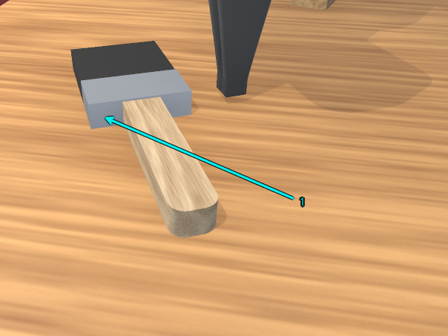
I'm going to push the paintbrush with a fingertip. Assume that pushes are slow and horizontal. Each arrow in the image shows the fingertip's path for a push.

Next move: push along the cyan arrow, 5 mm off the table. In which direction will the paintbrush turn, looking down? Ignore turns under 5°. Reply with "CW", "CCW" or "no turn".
CW
